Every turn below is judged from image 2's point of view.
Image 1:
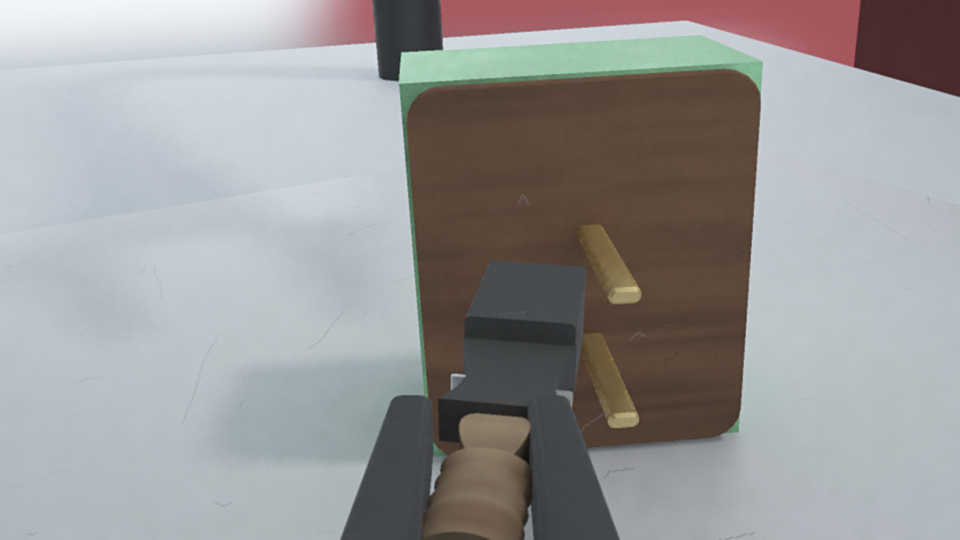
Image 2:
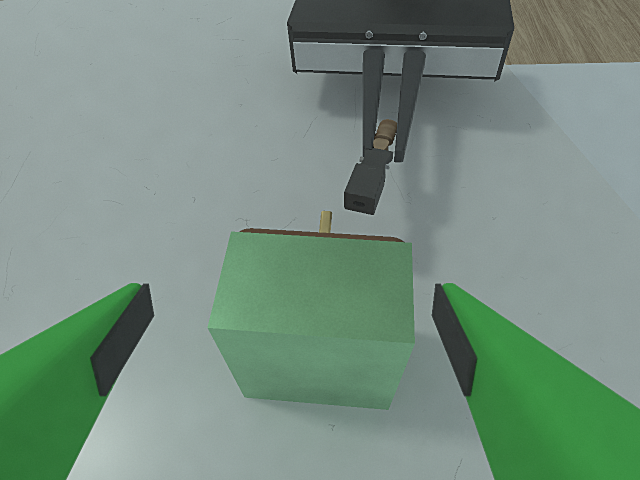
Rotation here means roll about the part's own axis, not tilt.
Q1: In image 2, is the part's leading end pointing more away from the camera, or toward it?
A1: Toward
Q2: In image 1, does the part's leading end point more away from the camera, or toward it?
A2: Away
